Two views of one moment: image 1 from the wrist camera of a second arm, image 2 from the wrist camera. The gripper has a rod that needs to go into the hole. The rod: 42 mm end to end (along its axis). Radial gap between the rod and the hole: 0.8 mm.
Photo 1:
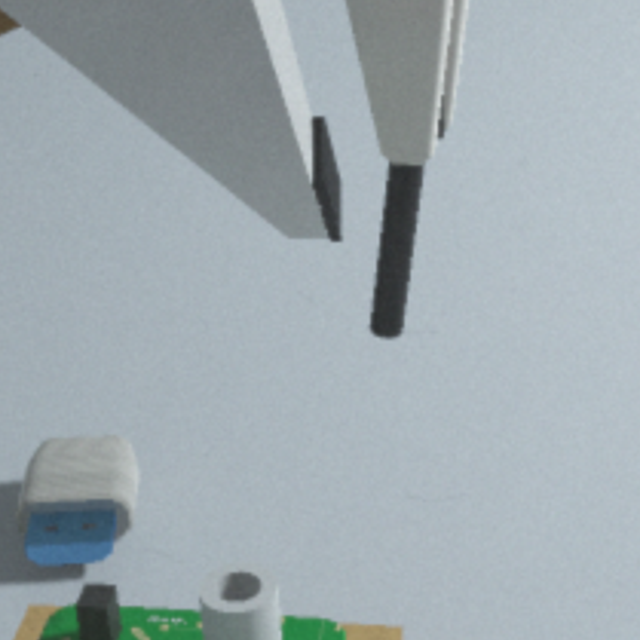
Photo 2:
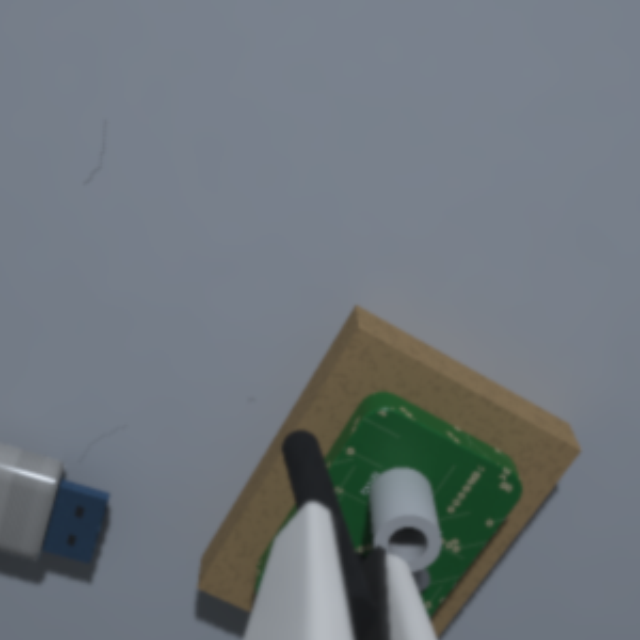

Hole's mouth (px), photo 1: [238, 586]
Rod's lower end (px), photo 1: [386, 329]
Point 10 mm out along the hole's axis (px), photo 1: [233, 526]
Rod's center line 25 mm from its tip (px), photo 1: [405, 172]
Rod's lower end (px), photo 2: [300, 447]
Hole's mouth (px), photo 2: [407, 544]
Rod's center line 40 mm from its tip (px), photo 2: [348, 608]
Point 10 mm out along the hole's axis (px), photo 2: [413, 579]
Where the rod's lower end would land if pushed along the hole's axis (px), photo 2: [300, 371]
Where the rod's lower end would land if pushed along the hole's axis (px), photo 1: [389, 468]
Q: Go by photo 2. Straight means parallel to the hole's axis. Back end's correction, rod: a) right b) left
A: b
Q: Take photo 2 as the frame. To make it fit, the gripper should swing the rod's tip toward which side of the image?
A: Right
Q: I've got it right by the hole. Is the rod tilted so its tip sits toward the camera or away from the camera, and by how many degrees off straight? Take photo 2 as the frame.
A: Tip away from the camera, 4.0°
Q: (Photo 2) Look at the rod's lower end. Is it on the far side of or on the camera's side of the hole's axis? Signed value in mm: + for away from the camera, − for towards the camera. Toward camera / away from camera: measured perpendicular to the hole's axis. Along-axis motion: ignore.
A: -30
